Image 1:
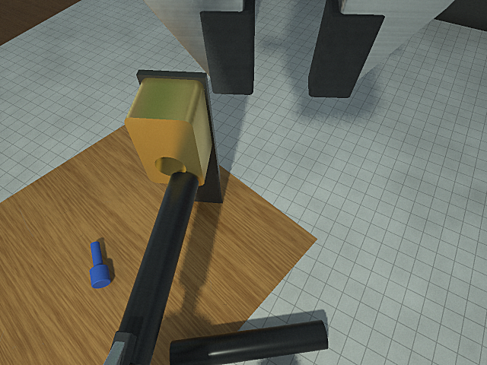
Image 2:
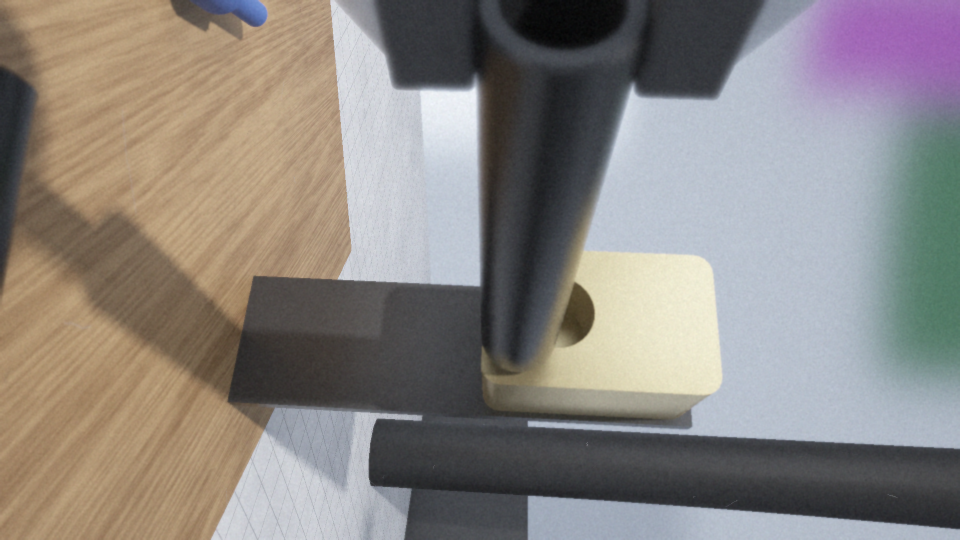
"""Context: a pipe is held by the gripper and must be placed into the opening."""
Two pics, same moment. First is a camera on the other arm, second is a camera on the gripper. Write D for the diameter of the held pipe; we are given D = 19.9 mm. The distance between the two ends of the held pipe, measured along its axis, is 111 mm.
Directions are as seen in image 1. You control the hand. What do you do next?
Swing the pipe's tail end 2° right, pivoting on its tip. Move the pipe 11.4 mm left and 7.0 mm closer to the camera. Then guide it straight in.
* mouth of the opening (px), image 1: (170, 167)
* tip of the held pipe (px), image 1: (184, 180)
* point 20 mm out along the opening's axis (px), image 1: (163, 192)
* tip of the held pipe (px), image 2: (518, 335)
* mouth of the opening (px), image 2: (557, 311)
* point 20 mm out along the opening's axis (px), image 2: (564, 284)
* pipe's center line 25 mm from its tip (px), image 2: (523, 299)
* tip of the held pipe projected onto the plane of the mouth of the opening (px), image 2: (518, 339)
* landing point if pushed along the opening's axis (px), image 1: (185, 177)
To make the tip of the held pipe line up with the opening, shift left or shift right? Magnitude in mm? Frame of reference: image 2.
8.8 mm right
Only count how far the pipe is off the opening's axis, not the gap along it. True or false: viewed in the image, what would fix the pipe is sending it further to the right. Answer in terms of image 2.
True
